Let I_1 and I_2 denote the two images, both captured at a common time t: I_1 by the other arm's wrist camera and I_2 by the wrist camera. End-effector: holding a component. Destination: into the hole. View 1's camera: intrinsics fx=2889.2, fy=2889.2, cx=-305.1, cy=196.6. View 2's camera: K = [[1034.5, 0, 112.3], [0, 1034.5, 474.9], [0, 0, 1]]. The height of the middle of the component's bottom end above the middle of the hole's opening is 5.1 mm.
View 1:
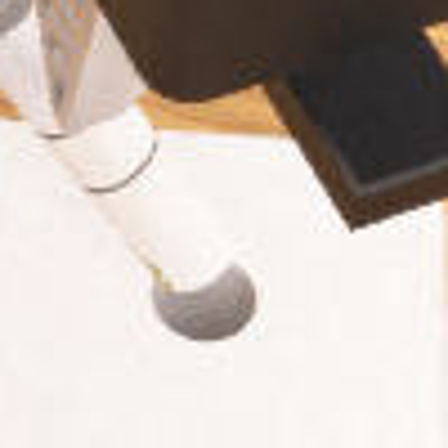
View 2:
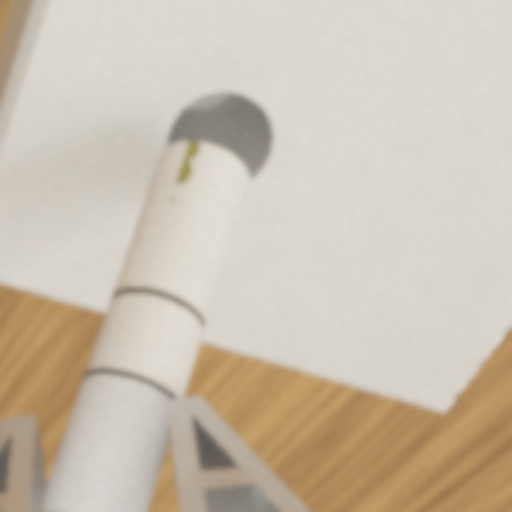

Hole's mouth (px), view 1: (203, 297)
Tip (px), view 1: (197, 258)
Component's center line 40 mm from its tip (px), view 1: (17, 33)
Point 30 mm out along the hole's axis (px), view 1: (226, 147)
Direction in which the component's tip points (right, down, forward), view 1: [0.58, 0.62, 0.52]
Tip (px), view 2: (205, 168)
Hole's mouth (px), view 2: (220, 144)
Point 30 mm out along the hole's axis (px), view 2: (256, 290)
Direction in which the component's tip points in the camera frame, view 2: [0.30, -0.91, 0.28]
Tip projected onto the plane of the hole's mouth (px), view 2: (200, 147)
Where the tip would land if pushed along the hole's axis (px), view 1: (194, 282)
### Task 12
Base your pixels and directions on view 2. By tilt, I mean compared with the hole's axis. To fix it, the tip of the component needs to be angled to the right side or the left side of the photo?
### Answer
It needs to be angled to the left side.
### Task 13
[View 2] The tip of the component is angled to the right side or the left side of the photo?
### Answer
It is angled to the right side.
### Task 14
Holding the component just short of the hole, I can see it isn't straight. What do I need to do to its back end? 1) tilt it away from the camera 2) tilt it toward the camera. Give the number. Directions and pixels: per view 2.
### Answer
2
